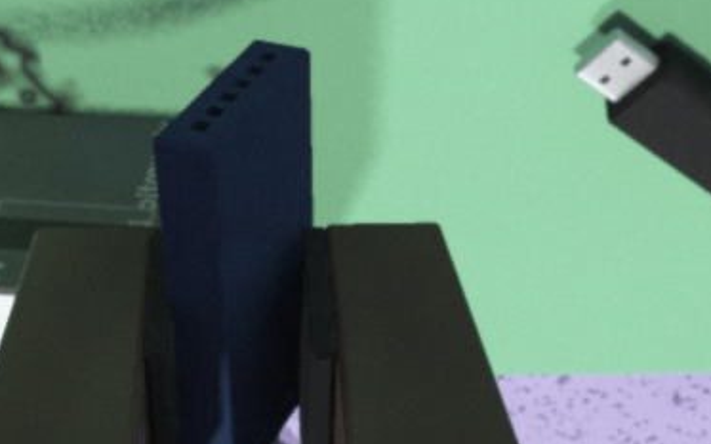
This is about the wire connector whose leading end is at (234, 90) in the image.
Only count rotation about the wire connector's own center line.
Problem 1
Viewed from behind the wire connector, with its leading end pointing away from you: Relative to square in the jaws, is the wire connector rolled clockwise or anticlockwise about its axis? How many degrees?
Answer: 26.5° anticlockwise
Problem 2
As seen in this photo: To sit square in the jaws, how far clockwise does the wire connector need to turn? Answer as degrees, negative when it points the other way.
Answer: -26.5
